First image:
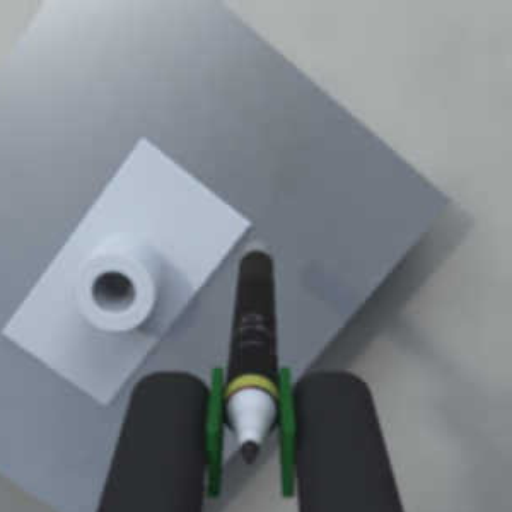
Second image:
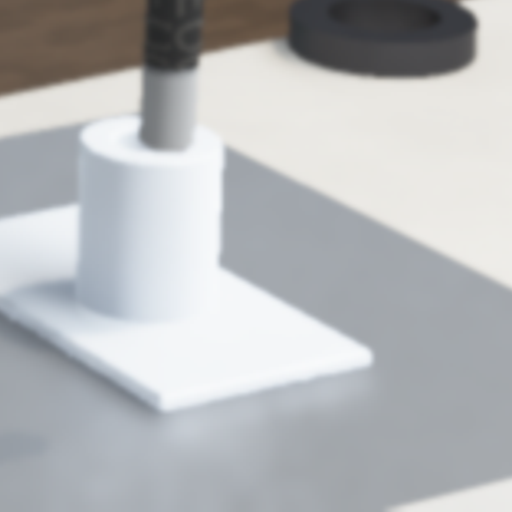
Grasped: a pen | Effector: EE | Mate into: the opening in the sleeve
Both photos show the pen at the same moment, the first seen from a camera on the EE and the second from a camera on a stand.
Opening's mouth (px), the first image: (113,293)
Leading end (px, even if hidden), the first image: (256,256)
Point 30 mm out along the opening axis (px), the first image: (97,323)
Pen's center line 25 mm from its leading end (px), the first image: (256,276)
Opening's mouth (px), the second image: (150,139)
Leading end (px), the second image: (166,146)
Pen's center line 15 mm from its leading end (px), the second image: (171,55)
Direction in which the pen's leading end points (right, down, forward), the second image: [-0.03, 0.98, 0.19]
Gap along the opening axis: 14.2 mm
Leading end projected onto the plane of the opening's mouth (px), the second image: (163,232)
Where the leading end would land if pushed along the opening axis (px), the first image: (256,245)
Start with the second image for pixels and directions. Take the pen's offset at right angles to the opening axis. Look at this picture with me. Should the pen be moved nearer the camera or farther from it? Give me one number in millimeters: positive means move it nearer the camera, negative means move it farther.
-44.3 mm
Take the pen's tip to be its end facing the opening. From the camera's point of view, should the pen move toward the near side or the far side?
Toward the far side.
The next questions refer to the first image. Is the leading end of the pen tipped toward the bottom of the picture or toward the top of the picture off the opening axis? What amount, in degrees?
1.3° down
